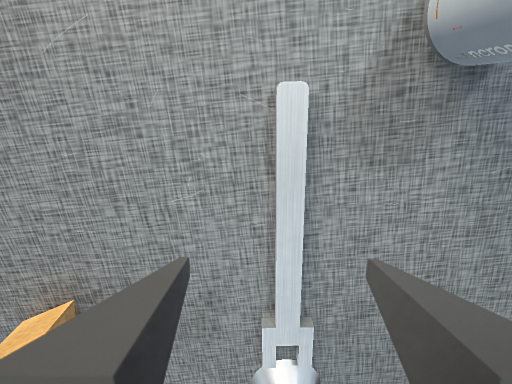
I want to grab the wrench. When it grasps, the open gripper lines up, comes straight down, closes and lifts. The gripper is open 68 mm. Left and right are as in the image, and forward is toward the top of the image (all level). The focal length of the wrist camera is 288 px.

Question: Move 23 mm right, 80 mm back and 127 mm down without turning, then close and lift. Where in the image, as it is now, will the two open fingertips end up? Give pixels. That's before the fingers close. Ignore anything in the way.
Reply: [253, 259] and [329, 260]

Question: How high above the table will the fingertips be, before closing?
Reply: 8 mm

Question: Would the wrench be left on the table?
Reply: No.

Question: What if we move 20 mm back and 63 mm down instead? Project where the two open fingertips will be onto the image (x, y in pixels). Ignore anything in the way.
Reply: [214, 233] and [324, 234]

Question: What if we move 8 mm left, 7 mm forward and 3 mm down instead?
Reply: [168, 246] and [345, 247]

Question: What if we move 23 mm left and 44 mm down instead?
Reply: [164, 217] and [293, 218]

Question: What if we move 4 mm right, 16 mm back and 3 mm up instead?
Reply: [200, 305] and [373, 307]

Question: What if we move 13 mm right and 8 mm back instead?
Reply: [225, 283] and [397, 284]

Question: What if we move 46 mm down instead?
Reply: [207, 216] and [335, 217]

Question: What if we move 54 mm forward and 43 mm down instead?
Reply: [200, 111] and [347, 113]

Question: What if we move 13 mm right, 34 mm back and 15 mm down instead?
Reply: [228, 308] and [372, 309]
